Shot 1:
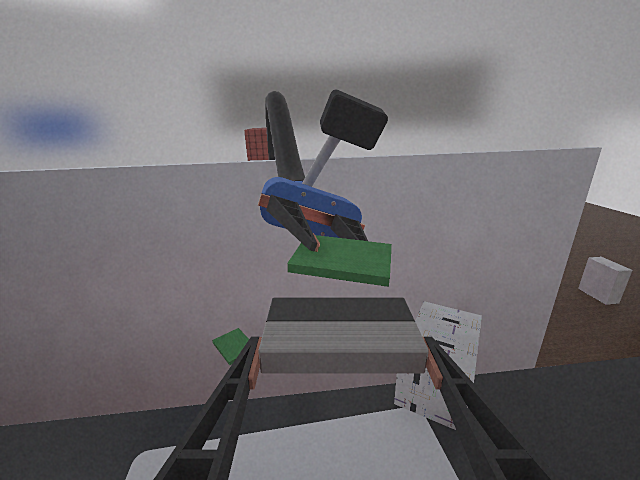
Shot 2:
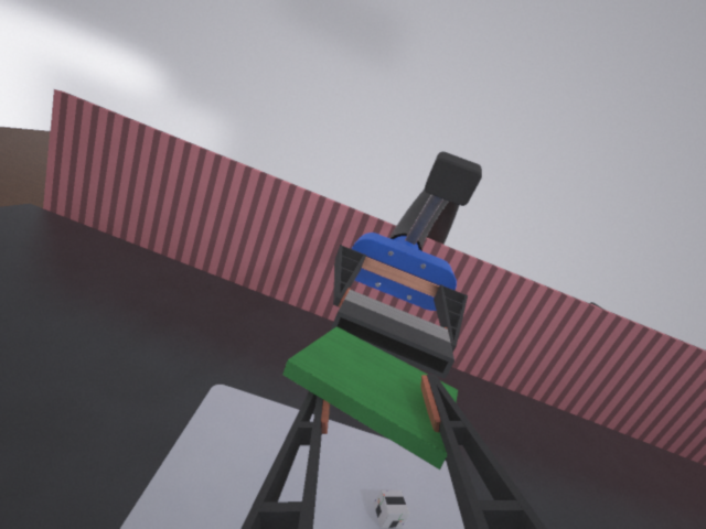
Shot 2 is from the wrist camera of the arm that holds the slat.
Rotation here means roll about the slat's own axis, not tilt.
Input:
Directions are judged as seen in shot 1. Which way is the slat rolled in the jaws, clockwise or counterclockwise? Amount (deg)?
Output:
21° counterclockwise
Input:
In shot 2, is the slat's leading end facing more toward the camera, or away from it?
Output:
Away
